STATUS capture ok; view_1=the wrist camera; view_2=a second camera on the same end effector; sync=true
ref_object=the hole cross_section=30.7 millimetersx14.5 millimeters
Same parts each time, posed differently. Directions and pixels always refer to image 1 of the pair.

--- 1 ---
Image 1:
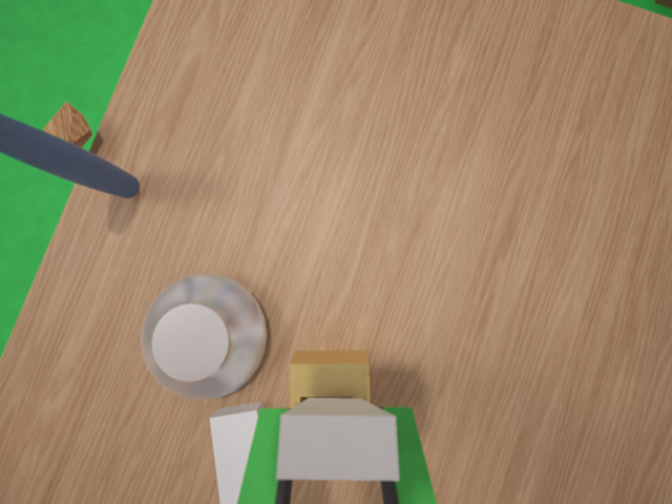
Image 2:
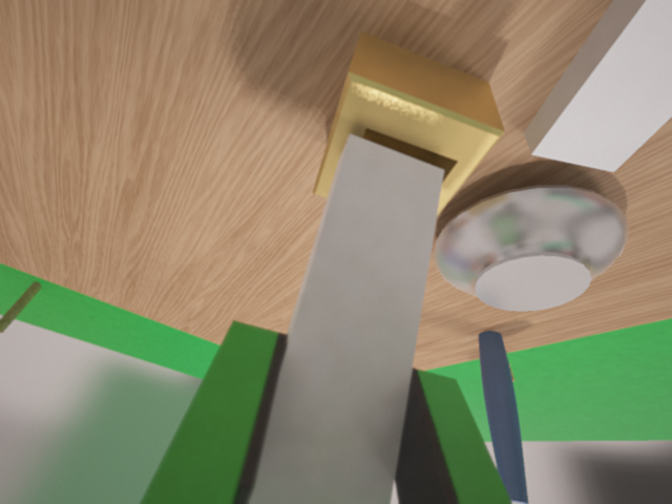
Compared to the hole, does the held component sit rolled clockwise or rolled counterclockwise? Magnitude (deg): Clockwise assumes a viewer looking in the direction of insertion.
Clockwise, 1 deg
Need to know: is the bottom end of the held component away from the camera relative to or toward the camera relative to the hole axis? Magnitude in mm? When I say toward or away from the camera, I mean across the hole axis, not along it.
0 mm
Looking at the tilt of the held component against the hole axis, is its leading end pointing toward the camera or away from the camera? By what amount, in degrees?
Away, 19 deg
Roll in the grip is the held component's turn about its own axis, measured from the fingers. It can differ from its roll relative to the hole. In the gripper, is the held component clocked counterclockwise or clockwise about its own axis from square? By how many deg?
Clockwise, 1 deg
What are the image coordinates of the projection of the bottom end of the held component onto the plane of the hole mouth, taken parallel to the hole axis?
(334, 409)

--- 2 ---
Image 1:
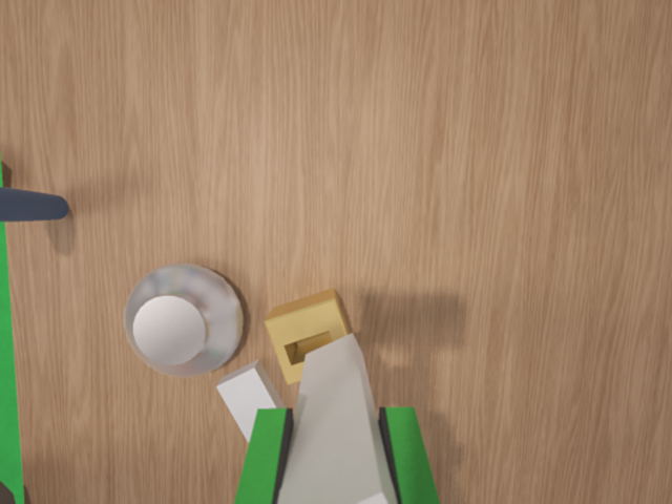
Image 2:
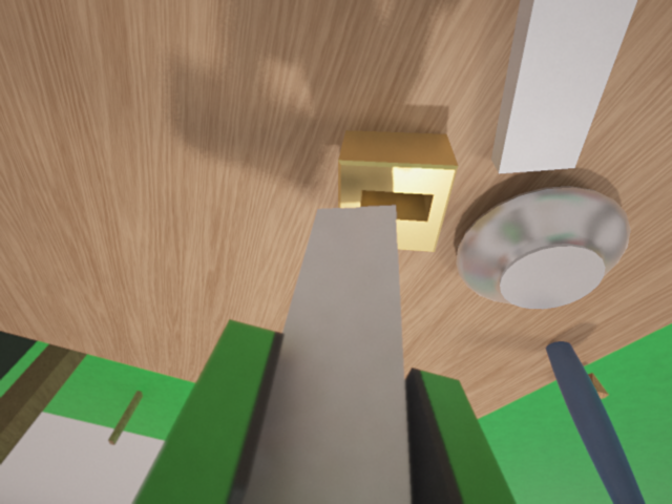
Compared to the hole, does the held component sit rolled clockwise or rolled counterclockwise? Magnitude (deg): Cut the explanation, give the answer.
Counterclockwise, 7 deg
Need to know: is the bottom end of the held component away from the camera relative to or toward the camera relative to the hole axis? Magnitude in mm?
Toward, 4 mm
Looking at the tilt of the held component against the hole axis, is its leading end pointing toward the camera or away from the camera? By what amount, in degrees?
Toward, 1 deg
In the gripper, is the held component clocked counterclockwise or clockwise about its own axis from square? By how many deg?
Counterclockwise, 25 deg
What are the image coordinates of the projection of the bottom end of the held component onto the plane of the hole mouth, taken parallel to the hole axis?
(334, 343)

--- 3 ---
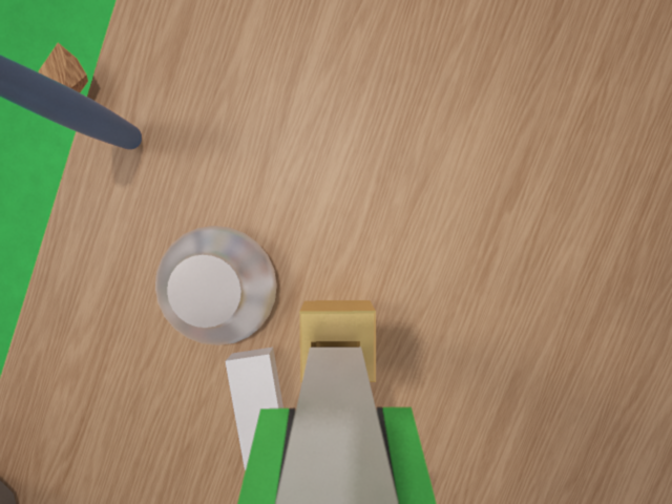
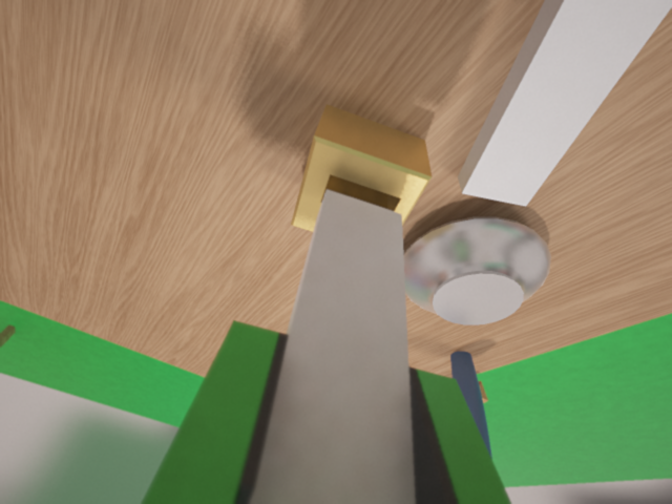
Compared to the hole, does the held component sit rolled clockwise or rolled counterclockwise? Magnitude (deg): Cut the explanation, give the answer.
0 deg
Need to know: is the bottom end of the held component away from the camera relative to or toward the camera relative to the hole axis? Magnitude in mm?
0 mm
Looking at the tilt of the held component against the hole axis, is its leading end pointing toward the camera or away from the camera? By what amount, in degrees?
0 deg
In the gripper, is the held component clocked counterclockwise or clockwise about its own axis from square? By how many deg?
0 deg
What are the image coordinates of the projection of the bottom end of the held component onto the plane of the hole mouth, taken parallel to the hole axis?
(335, 352)

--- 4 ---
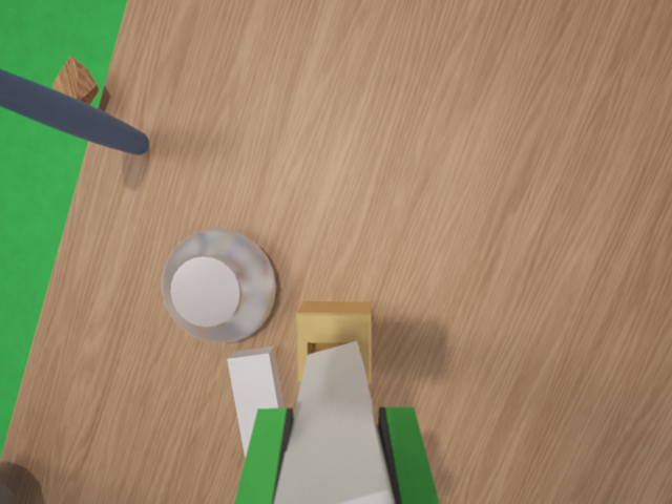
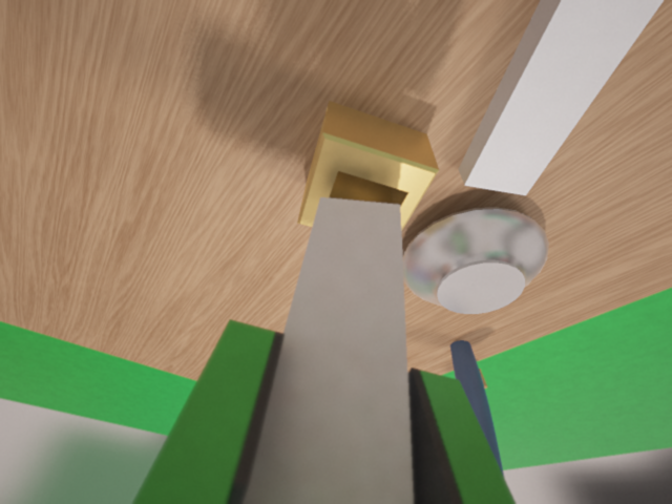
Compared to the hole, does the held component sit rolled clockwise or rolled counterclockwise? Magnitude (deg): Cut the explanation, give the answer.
Counterclockwise, 15 deg
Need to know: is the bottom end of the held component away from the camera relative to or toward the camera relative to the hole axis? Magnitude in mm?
Toward, 2 mm
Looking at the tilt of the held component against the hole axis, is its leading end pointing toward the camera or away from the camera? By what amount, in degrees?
Away, 1 deg
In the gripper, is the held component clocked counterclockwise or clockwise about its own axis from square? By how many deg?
Counterclockwise, 15 deg
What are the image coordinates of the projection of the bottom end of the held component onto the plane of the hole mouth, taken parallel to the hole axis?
(336, 351)

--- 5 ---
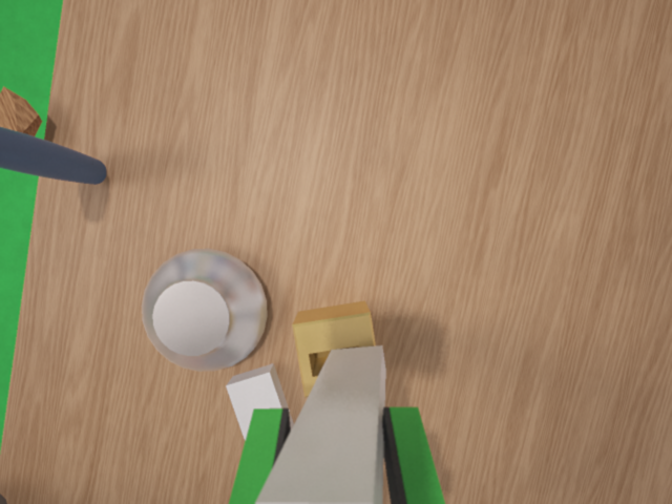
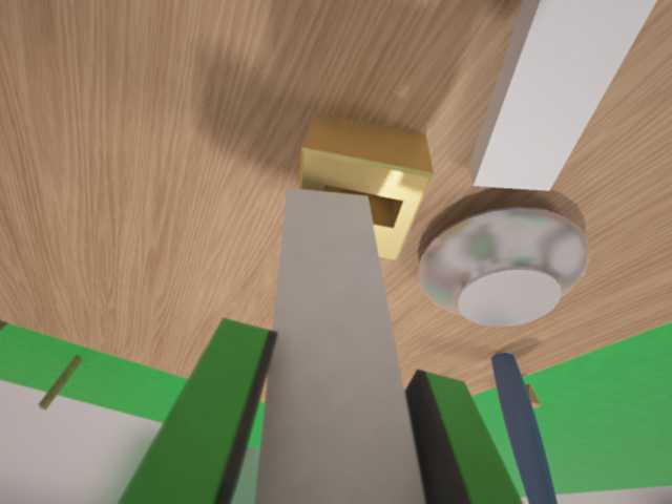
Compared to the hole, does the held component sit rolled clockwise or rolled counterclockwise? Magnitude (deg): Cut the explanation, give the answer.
Clockwise, 1 deg
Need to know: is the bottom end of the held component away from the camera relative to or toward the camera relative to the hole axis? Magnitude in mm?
Toward, 1 mm
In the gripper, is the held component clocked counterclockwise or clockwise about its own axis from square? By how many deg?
Counterclockwise, 8 deg
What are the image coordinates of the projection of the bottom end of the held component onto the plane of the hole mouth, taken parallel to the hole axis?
(357, 357)

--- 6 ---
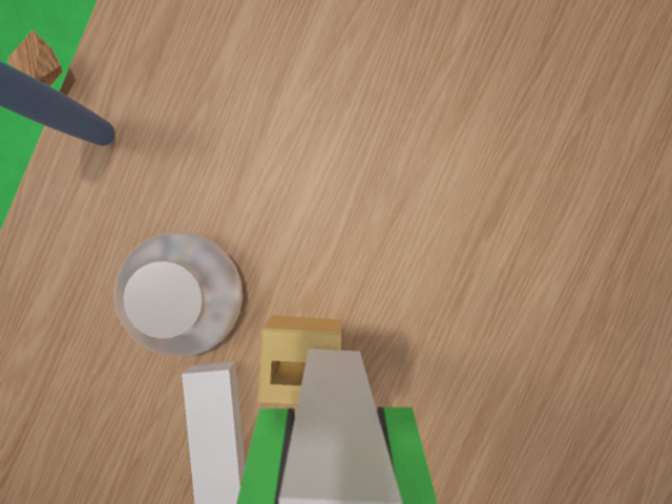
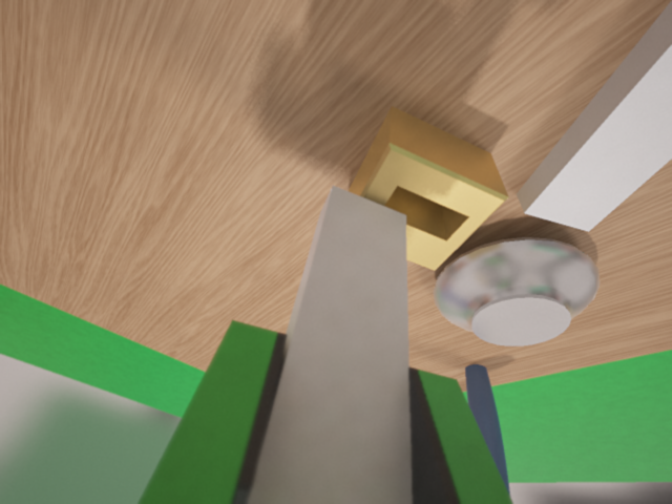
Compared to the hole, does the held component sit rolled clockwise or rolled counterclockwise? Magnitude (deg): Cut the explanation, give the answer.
0 deg
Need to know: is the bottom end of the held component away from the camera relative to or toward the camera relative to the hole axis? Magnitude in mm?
Toward, 10 mm
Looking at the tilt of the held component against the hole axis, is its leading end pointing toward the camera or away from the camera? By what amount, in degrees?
0 deg
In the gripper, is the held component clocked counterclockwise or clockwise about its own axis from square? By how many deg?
Clockwise, 4 deg
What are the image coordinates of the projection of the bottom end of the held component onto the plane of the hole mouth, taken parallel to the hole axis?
(333, 360)
